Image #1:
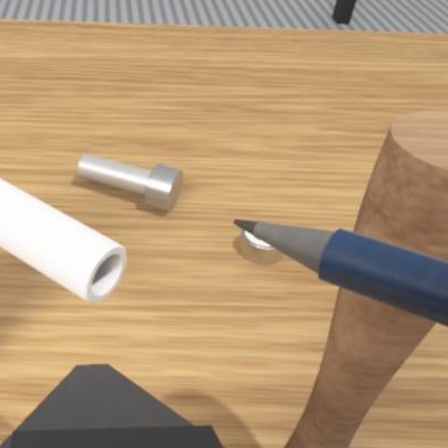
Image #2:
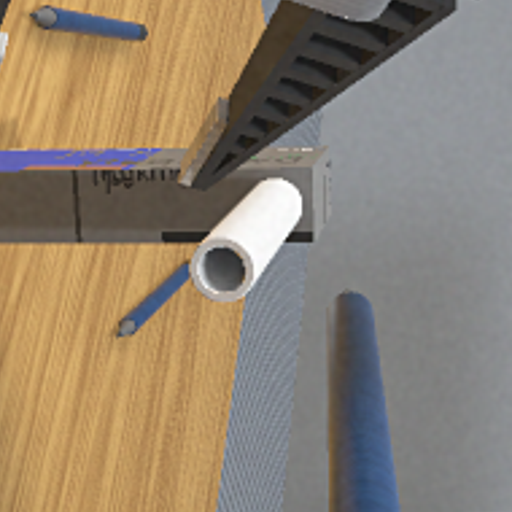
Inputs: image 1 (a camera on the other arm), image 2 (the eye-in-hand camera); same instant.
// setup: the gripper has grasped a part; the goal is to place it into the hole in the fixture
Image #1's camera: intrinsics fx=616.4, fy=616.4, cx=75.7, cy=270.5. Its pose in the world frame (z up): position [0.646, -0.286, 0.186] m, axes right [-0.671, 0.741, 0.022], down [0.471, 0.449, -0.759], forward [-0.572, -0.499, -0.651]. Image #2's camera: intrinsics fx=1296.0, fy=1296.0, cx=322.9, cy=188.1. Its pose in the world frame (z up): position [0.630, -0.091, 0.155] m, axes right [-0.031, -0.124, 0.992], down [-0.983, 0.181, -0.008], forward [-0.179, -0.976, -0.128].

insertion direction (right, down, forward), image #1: [-0.74, -0.45, 0.50]
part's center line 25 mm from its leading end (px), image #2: [351, 329]
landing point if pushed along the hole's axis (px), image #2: [362, 256]
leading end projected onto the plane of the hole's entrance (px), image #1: [105, 160]
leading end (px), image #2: [348, 290]
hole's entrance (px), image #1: [107, 275]
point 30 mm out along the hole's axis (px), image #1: [227, 346]
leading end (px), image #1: [234, 221]
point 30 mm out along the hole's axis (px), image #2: [189, 309]
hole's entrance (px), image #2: [222, 269]
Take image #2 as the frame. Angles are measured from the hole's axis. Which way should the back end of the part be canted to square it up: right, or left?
It should be canted left.
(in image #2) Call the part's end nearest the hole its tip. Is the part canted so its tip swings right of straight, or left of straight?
Left
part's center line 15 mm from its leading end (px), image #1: [326, 252]
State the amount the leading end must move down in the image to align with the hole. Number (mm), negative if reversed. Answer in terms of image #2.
+3.7
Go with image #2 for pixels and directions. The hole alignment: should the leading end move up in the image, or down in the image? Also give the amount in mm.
3.7 mm down
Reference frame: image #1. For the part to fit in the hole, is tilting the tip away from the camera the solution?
No
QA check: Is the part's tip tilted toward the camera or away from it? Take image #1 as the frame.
The tip is tilted 5° away from the camera.
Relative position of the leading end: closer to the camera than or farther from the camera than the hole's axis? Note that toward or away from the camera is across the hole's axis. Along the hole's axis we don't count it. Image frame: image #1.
closer
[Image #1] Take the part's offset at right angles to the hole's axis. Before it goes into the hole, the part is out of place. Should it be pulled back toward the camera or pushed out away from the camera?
Pushed out
